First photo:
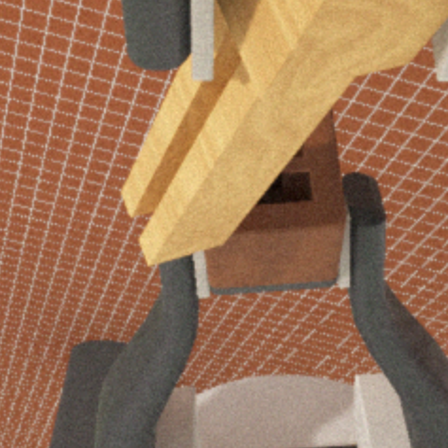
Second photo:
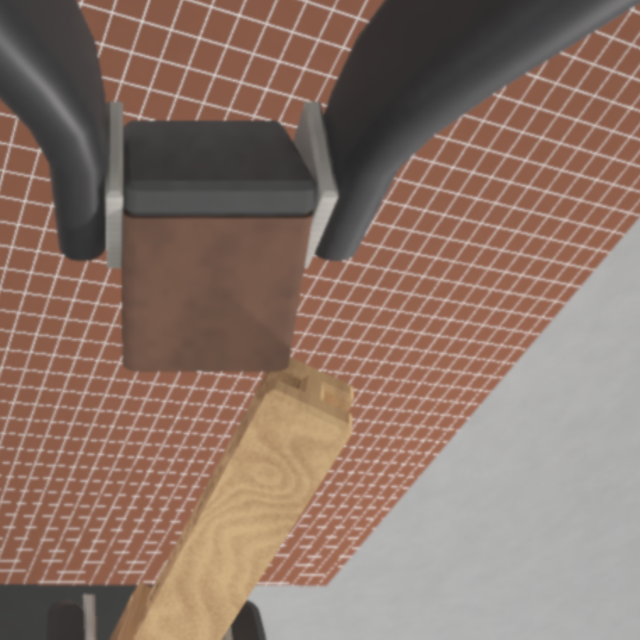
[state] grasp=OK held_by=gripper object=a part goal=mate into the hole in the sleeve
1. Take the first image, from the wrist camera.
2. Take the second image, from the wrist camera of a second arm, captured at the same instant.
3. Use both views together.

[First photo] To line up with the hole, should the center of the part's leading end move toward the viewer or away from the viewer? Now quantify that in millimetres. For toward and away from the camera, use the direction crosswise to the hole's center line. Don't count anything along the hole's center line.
8.6 mm away

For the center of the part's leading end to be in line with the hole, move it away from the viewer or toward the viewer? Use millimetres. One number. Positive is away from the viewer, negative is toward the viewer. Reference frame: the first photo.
8.6

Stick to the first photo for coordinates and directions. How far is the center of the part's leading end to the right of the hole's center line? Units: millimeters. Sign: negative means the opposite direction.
-14.8

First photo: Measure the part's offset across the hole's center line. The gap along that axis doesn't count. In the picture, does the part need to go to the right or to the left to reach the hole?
It needs to go to the right.

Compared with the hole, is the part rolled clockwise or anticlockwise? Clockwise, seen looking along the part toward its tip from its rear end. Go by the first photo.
anticlockwise

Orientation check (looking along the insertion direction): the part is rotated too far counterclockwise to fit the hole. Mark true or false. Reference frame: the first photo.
True

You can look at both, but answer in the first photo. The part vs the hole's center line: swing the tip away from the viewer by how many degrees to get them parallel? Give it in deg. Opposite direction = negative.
-4

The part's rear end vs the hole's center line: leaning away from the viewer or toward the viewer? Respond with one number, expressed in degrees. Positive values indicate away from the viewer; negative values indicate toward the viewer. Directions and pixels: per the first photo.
-4

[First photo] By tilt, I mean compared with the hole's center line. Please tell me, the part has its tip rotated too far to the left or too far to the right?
Too far to the left.

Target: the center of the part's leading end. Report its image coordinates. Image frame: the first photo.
(171, 220)

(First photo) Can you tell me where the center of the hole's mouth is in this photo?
(267, 166)

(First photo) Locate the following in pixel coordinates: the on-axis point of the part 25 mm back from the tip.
(218, 143)

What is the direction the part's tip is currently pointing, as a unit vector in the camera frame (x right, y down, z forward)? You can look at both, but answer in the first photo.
[-0.26, 0.44, 0.86]

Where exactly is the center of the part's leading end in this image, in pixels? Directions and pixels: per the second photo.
(314, 387)

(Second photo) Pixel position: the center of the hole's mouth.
(198, 325)

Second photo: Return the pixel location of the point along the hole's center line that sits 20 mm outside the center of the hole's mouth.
(190, 433)

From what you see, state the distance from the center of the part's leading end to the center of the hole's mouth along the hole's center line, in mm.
3.4

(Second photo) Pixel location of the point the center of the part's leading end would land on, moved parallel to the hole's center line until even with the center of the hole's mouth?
(318, 366)

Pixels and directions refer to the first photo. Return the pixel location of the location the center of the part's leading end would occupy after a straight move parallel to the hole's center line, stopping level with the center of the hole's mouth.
(173, 229)

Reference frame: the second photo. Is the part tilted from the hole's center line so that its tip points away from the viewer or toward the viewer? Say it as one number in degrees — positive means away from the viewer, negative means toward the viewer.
7
